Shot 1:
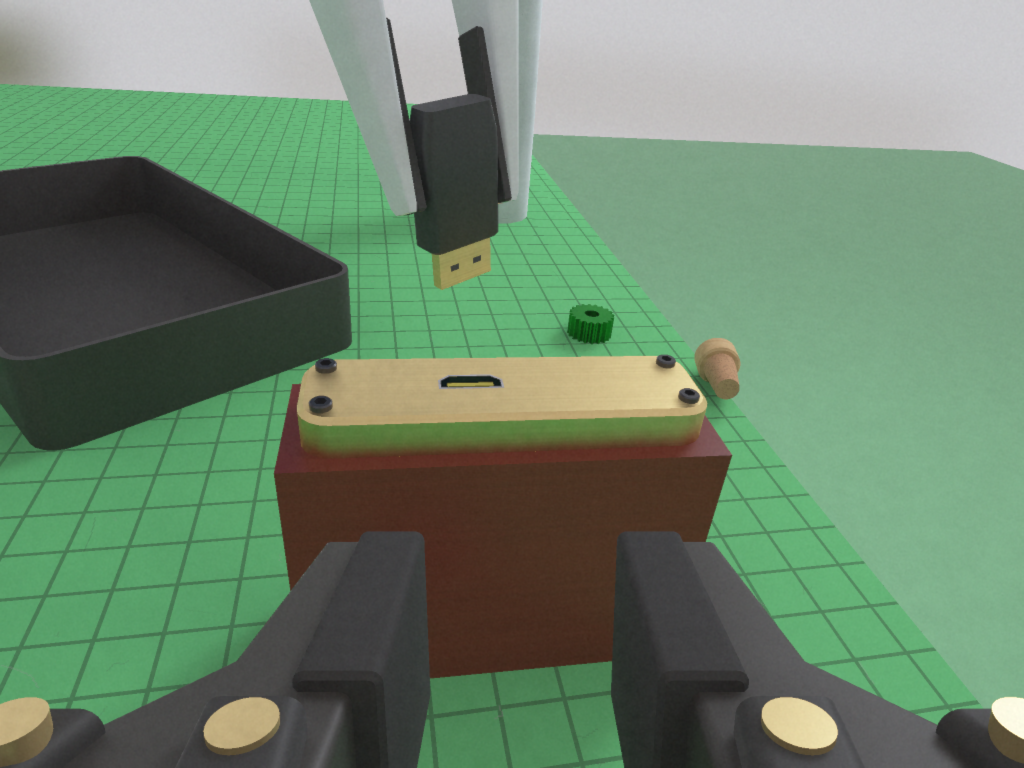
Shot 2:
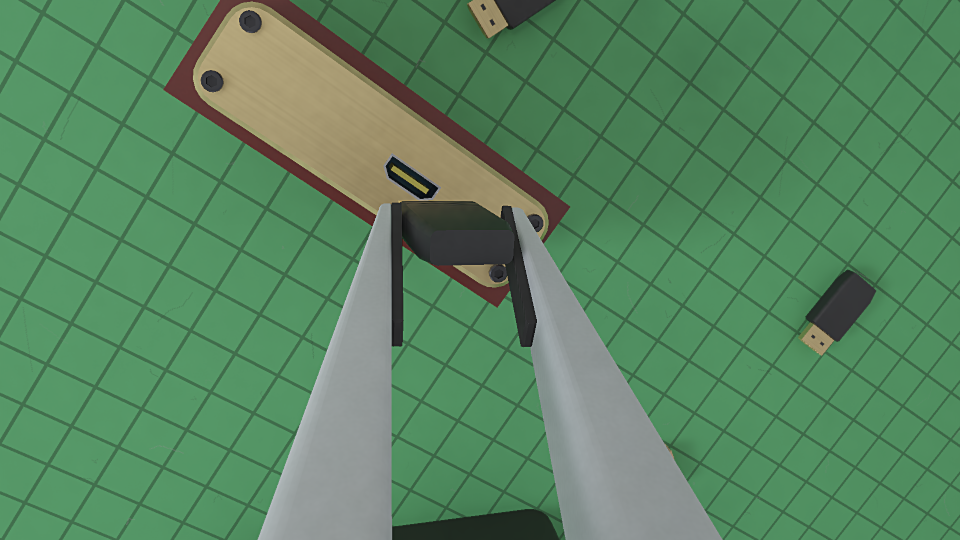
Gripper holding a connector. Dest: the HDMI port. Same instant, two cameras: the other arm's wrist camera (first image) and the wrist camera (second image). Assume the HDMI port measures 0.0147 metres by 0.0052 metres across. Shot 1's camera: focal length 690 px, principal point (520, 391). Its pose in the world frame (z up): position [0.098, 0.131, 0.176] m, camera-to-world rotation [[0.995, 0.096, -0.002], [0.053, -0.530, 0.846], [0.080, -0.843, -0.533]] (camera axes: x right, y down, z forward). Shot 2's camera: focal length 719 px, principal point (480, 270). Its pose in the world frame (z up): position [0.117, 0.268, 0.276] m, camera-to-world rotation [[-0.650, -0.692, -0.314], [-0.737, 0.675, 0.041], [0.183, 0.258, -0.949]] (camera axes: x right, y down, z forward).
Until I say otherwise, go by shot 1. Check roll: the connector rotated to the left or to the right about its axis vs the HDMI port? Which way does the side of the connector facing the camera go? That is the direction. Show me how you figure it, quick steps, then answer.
Across its tip, its midline runs from (435, 287) to (484, 268)
Matched to the HDMI port, that would run from (429, 279) to (491, 275)
So it's rolled about 33° to the right
Answer: right
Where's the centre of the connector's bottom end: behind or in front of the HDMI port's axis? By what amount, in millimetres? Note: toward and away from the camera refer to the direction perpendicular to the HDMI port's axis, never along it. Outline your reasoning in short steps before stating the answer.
Tip at (460, 277), HDMI port at (470, 381)
Gap along the axis ≈ 26.5 mm
Pushed straight in, it lands at (456, 378)
Its miss has a component of 2.6 px away from the viewer
Scale that way ≈ 2.14 px/mm
Offset = 2.6 / 2.14 = 1.2 mm
Answer: behind, 1.2 mm
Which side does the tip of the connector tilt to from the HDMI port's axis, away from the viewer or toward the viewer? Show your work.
Tip at (460, 277)
30 mm back along its center line: (453, 140)
If it were straight, that would be at (465, 138)
The difference has a component of 2.2 px toward the viewer
At about 1.16 px/mm, that's 2.2 / 1.16 = 1.9 mm
Its back end leans asin(1.9 / 30) = 4° that way, so its tip points away from the viewer
Answer: away
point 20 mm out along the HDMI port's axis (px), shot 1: (474, 307)
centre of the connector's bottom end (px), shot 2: (428, 210)
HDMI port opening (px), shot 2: (410, 180)
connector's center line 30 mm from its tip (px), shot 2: (462, 238)
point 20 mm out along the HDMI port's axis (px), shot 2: (417, 192)
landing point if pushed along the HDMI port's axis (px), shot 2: (416, 192)
